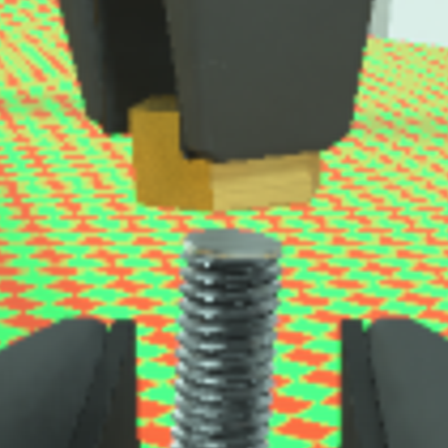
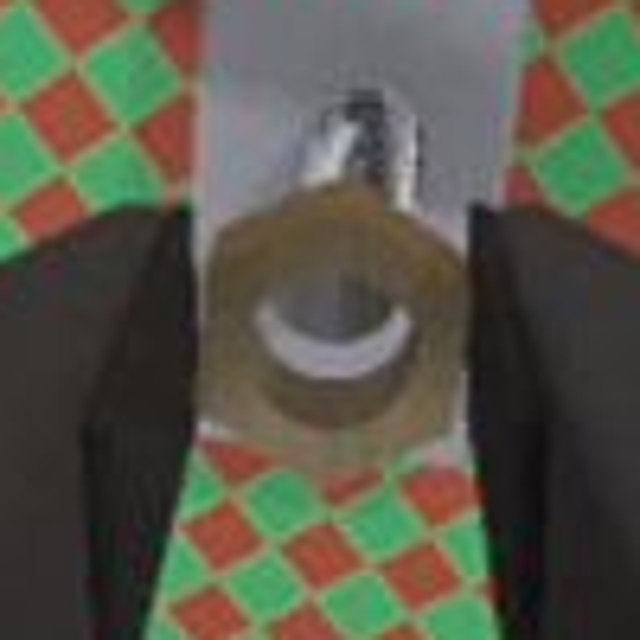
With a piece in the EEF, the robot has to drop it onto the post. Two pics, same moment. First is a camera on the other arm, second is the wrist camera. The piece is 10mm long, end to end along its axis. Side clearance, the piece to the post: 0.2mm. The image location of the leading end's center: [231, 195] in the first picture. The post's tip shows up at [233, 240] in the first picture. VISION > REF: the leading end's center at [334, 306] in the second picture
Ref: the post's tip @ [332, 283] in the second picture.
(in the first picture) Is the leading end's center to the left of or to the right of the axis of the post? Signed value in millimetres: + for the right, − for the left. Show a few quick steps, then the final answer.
Leading end at [231, 195], post at [233, 240]
Gap along the axis ≈ 4.9 mm
Pushed straight on, it lands at [228, 238]
Its miss has a component of 4.4 px to the left
Scale that way ≈ 8.92 px/mm
Offset = 4.4 / 8.92 = 0.5 mm
Final answer: -0.5
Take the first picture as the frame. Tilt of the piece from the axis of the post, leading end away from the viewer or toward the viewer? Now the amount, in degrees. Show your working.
If it were straight, the piece would be seen about 78° from end-on
It's seen about 80° from end-on
Its back end leans 80 - 78 = 2° away from the viewer, so its leading end points toward the viewer
Final answer: Toward, 2°
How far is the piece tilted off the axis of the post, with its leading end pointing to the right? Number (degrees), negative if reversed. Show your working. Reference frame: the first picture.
Leading end at [231, 195]
10 mm back along its center line: [227, 103]
If it were straight, that would be at [237, 103]
The difference has a component of 9.9 px to the left
At about 9.18 px/mm, that's 9.9 / 9.18 = 1.1 mm
Its back end leans asin(1.1 / 10) = 6° that way, so its leading end points to the right
Final answer: +6
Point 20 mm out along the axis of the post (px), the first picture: [244, 56]
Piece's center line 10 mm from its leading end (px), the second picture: [331, 352]
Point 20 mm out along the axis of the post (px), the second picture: [304, 397]
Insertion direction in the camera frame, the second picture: [0.08, -0.42, 0.91]
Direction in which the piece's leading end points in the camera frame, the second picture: [0.00, -0.34, 0.94]
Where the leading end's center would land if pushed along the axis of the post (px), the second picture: [339, 281]
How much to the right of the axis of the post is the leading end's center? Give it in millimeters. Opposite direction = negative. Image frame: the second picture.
+0.6
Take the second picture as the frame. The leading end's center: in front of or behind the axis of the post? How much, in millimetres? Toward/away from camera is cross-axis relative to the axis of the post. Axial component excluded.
In front, 0.4 mm
